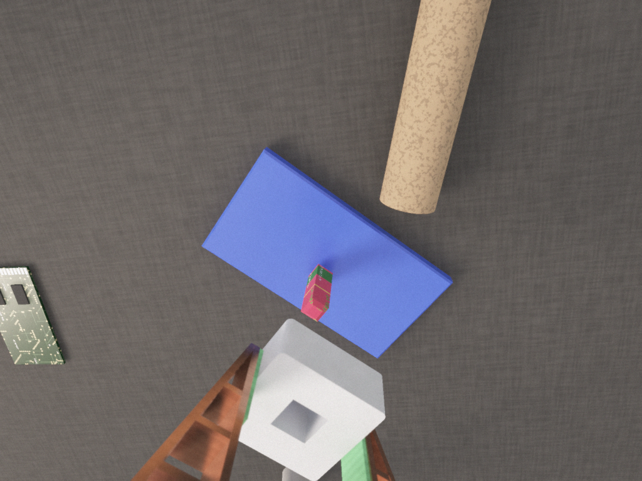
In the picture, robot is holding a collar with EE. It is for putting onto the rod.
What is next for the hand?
It's lined up and straight, so slide it straight on.
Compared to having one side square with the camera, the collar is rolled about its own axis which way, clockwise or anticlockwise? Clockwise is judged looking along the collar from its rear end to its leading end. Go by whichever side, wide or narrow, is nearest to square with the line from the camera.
clockwise
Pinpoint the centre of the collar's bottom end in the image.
(305, 381)
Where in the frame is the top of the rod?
(314, 312)
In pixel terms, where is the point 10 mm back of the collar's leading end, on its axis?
(301, 405)
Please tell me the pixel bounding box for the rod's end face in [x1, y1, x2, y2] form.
[306, 304, 322, 319]
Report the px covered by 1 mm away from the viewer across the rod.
2.1
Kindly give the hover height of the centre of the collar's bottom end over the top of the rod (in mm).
41
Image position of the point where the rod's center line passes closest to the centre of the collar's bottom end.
(302, 382)
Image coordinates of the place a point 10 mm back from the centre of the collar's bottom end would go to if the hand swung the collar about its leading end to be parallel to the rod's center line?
(301, 405)
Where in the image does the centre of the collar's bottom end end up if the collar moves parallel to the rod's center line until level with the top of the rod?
(316, 311)
